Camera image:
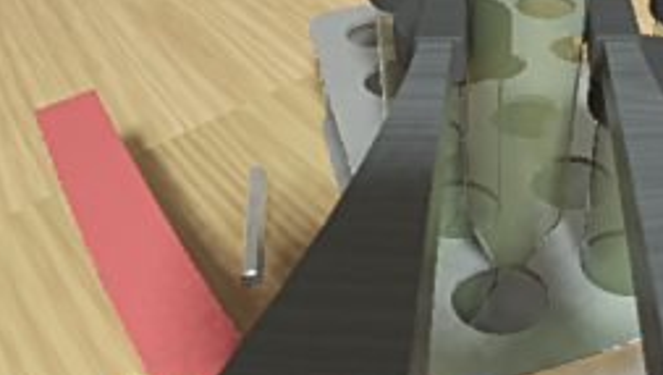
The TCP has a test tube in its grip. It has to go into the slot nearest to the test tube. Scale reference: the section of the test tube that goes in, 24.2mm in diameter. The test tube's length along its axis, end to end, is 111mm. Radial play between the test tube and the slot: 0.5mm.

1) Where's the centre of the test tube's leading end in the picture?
(508, 268)
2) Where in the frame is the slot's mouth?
(500, 296)
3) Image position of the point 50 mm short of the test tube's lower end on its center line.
(520, 111)
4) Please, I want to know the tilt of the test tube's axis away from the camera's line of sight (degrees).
44°
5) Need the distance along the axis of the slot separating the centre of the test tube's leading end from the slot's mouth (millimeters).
3 mm
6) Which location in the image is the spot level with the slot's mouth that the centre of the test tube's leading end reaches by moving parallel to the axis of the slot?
(508, 275)
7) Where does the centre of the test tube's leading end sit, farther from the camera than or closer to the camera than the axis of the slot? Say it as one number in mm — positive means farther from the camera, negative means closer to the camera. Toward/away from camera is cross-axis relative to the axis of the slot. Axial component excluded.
8
